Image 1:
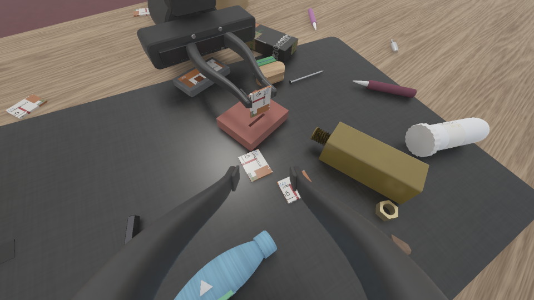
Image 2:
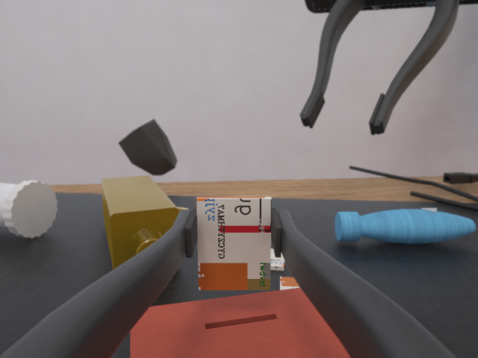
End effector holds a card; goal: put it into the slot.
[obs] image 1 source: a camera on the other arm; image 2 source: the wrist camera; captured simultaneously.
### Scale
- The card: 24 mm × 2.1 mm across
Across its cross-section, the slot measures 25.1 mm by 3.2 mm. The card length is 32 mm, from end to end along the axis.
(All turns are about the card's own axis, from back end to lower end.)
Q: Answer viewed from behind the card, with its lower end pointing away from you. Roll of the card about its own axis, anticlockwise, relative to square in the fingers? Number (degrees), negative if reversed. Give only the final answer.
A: 0.0
